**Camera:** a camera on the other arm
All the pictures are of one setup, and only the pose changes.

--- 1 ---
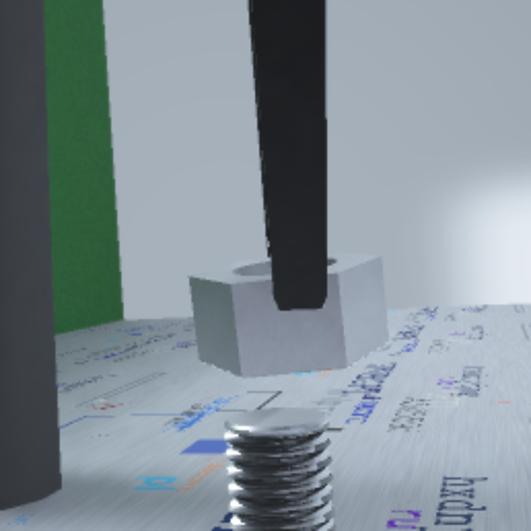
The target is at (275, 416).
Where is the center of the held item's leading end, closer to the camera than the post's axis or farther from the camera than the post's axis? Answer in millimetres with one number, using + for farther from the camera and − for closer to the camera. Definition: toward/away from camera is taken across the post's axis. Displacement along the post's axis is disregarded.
6.8
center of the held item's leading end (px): (293, 352)
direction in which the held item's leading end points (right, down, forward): [0.12, 0.99, 0.13]

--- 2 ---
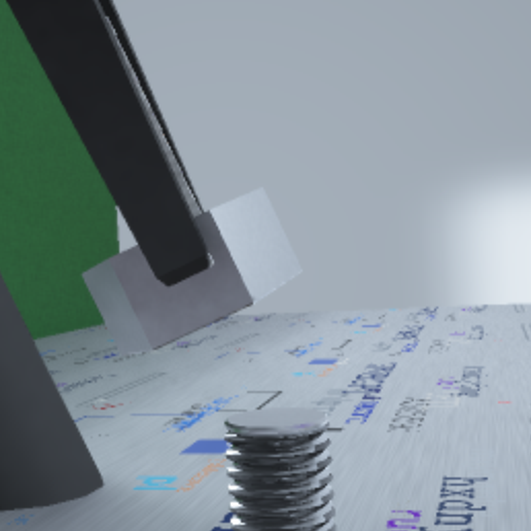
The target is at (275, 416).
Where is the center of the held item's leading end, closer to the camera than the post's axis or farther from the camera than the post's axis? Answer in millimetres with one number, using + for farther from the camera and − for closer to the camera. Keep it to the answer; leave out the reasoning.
-0.5
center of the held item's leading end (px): (211, 314)
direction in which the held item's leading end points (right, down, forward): [0.43, 0.90, 0.05]

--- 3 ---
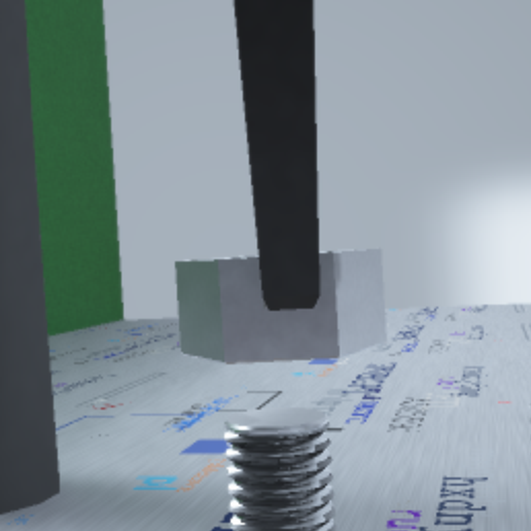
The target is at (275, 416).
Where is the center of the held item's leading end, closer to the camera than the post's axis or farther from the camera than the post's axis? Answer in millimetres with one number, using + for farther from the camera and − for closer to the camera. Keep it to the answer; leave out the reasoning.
-2.7
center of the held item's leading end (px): (283, 349)
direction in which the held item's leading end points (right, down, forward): [0.06, 1.00, 0.02]

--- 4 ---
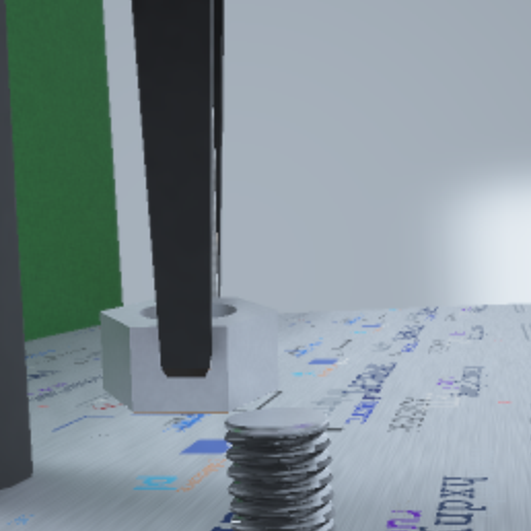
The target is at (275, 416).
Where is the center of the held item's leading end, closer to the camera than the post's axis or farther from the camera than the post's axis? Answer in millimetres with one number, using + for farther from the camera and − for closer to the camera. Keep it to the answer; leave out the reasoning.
17.4
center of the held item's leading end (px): (190, 390)
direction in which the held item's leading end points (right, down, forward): [0.02, 0.99, 0.13]

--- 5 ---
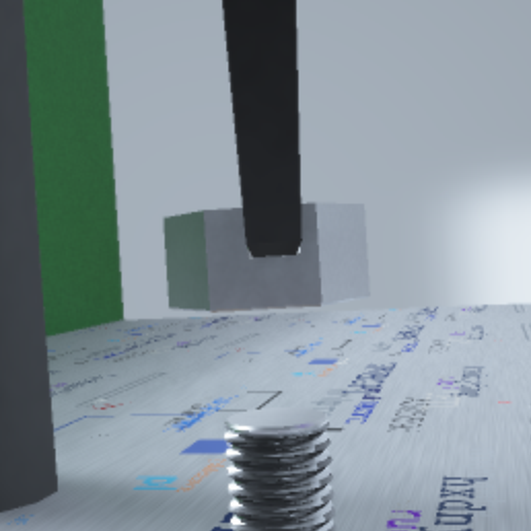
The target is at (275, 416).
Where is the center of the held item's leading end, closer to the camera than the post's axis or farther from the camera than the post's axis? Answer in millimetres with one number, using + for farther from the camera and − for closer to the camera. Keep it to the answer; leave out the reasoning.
0.0
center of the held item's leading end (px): (268, 303)
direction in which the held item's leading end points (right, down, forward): [0.06, 1.00, 0.02]

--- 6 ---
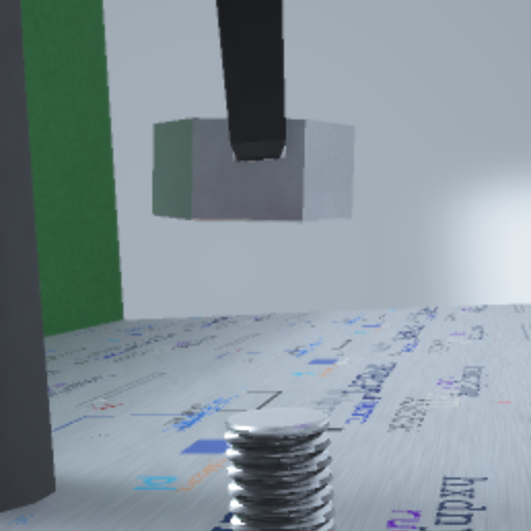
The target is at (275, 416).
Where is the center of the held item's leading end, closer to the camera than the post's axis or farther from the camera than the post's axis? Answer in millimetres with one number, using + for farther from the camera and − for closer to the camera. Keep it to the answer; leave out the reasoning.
1.1
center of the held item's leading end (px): (251, 217)
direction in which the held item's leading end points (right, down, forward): [-0.02, 0.99, 0.10]

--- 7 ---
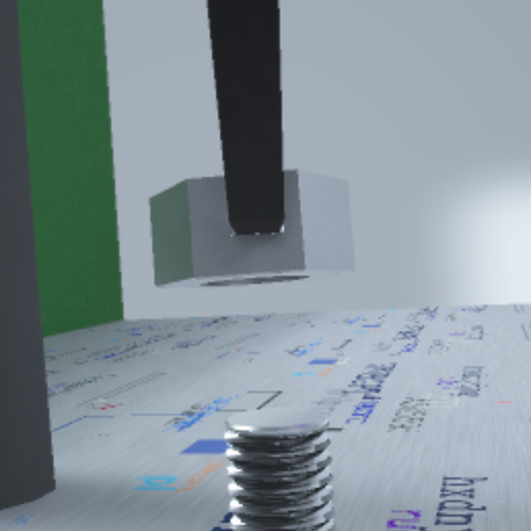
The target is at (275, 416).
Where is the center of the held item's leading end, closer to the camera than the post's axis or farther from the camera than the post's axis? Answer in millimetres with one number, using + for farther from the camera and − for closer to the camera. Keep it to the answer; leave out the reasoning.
0.0
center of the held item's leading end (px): (254, 280)
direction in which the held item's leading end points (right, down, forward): [0.07, 0.99, -0.08]

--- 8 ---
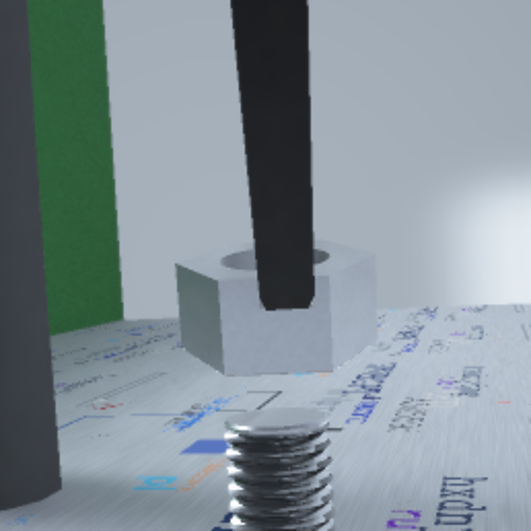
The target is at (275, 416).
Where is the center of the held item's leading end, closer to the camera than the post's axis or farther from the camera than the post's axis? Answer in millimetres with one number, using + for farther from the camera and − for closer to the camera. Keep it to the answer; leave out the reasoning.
3.6
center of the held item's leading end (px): (279, 345)
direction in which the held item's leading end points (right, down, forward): [0.06, 0.97, 0.22]
